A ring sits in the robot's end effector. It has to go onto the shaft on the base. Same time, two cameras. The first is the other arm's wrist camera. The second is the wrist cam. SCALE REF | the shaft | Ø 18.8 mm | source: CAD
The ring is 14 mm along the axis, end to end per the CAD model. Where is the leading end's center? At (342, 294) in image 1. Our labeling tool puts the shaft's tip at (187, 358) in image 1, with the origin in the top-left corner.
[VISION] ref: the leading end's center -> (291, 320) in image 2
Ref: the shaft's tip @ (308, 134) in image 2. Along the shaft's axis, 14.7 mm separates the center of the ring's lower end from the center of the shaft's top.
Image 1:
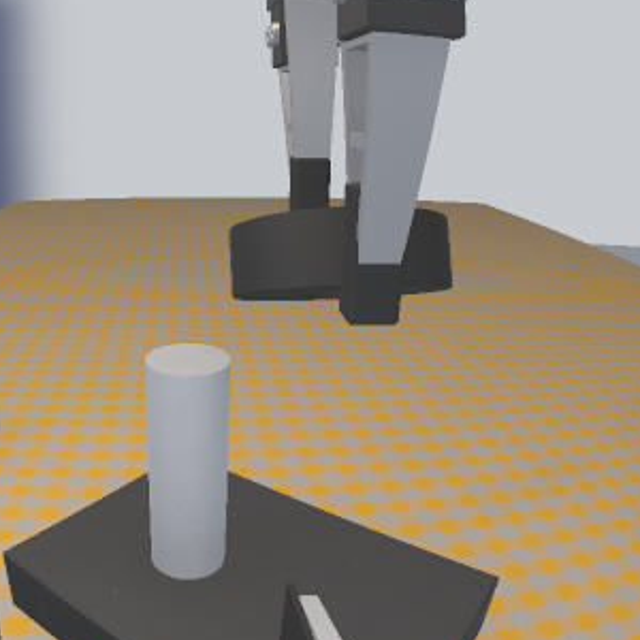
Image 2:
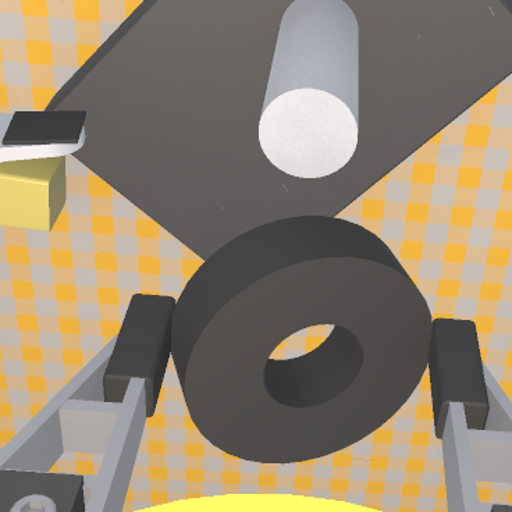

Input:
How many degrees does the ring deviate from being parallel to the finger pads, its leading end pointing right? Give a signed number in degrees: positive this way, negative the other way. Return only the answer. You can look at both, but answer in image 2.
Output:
-20
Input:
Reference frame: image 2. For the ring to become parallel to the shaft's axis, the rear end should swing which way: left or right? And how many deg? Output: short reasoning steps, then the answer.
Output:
Leading end at (291, 320)
10 mm back along its center line: (306, 352)
If it were straight, that would be at (288, 354)
The difference has a component of 18.5 px right
At about 5.36 px/mm, that's 18.5 / 5.36 = 3.5 mm
Its rear end leans asin(3.5 / 10) = 20° that way, so its leading end points left
So: 20° left
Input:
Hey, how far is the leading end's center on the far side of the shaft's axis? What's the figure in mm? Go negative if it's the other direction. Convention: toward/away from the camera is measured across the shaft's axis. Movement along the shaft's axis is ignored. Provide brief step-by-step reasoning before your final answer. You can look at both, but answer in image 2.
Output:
Image 2: leading end at (291, 320), shaft at (308, 134)
Image 1: leading end at (342, 294), shaft at (187, 358)
Let g be the gap along the axis, d the offset away from image 2's camera, and s the offset to the right in image 2
s ≈ 0.6 mm
In image 2 it looks 36.3 mm out along the axis: 0.45 g + 0.89 d = 36.3
In image 1 it looks 13.5 mm out along the axis: 0.92 g - 0.01 d + 0.38 s = 13.5
Solving: g = 14.8 mm, d = 33.3 mm
So: 33.3
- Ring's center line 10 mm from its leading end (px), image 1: (339, 247)
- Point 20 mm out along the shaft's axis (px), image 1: (187, 269)
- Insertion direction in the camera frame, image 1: [0.01, 0.95, 0.32]
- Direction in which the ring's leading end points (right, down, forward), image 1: [0.04, 1.00, -0.03]
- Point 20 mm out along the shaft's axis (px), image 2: (302, 187)
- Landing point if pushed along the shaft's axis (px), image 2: (296, 277)
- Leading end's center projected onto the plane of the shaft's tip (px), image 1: (337, 357)
